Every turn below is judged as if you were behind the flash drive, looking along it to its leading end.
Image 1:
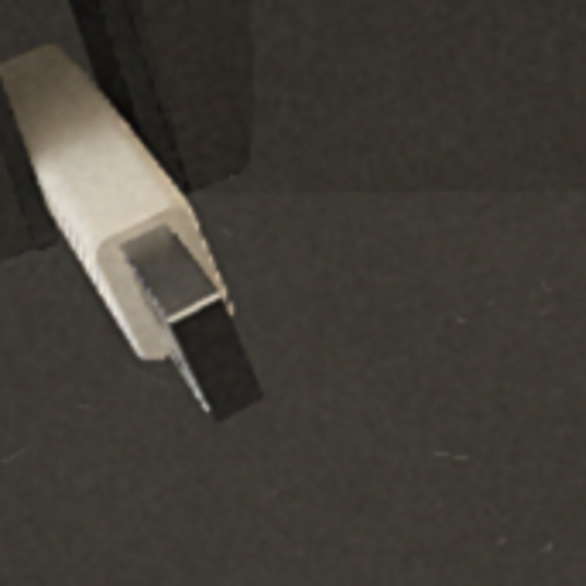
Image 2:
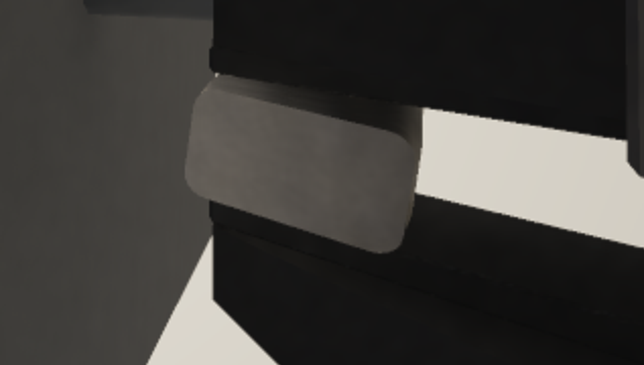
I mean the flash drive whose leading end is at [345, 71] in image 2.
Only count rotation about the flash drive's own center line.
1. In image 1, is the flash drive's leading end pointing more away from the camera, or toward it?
Toward
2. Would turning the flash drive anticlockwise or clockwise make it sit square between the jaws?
Anticlockwise
